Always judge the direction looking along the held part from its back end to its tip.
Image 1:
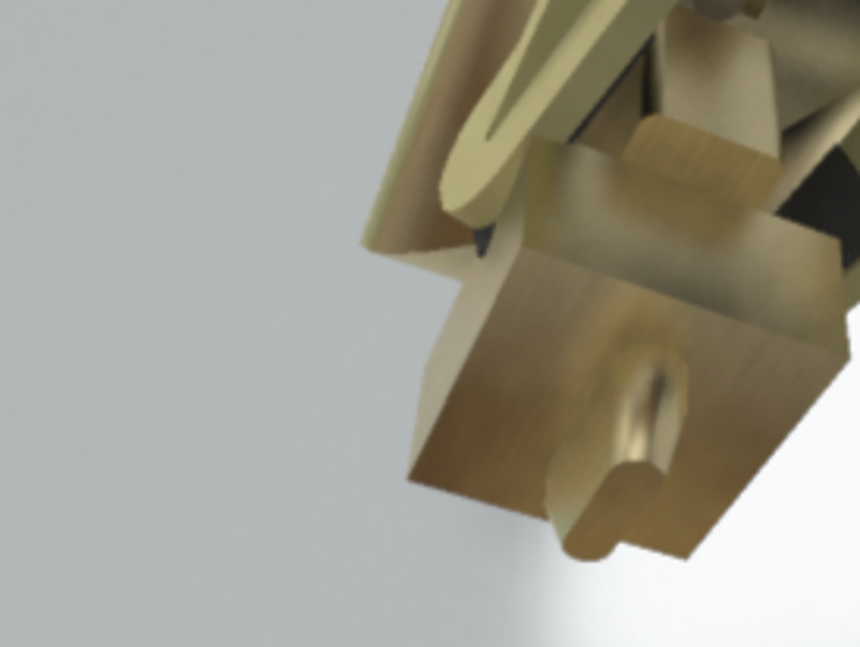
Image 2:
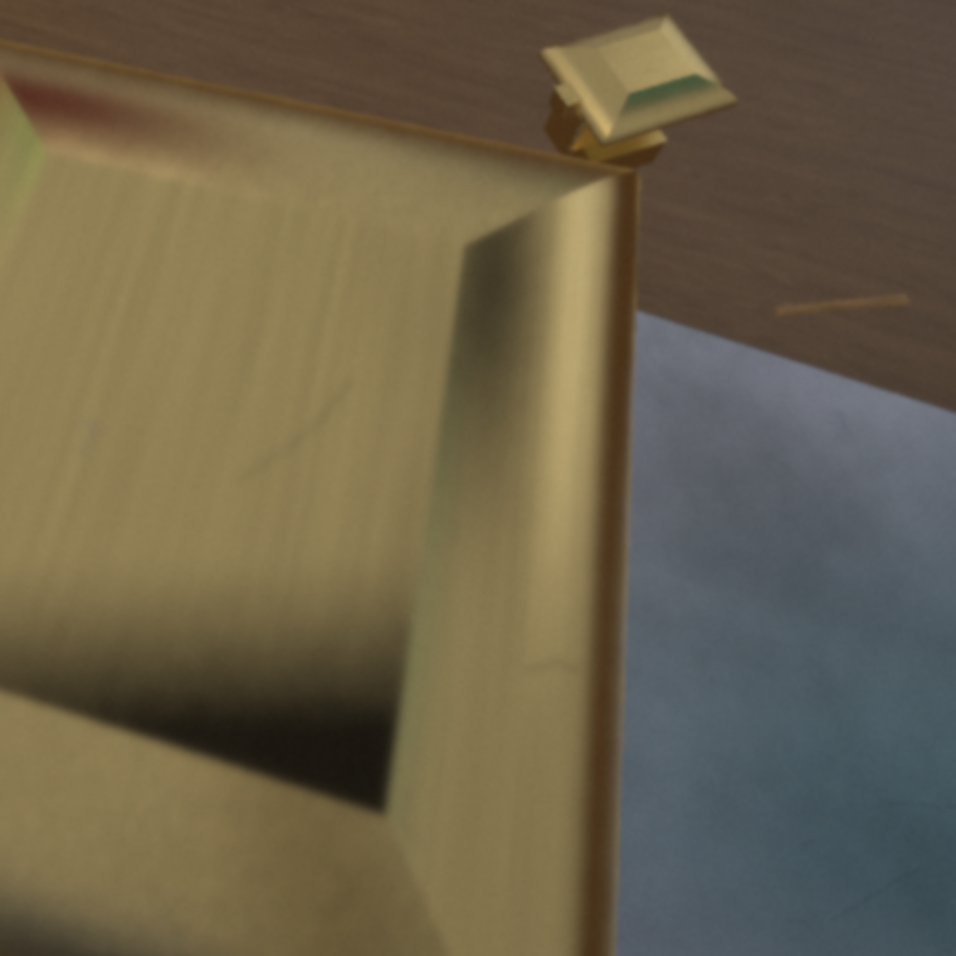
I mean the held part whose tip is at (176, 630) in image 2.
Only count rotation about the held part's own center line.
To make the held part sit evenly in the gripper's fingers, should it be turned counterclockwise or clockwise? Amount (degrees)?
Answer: 16 degrees counterclockwise
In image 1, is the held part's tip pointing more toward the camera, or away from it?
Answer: Toward
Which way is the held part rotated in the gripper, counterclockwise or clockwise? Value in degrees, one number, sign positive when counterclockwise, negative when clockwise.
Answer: -16
